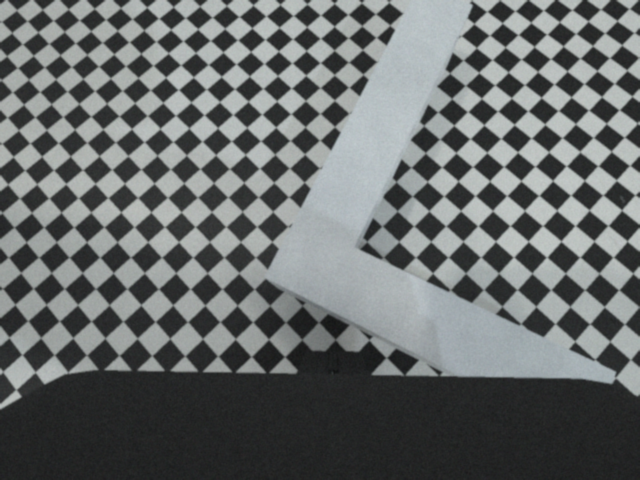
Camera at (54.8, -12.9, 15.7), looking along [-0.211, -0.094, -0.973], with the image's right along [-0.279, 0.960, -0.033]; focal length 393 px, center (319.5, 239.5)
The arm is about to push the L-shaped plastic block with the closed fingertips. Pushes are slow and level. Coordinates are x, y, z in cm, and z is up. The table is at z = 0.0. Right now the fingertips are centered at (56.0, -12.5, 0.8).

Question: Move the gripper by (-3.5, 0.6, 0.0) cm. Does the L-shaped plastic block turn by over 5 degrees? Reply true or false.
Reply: false

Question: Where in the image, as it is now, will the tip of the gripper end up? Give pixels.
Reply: (372, 278)

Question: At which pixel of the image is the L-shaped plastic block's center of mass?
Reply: (401, 223)

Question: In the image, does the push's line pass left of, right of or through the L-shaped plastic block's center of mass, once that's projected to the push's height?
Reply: Through it
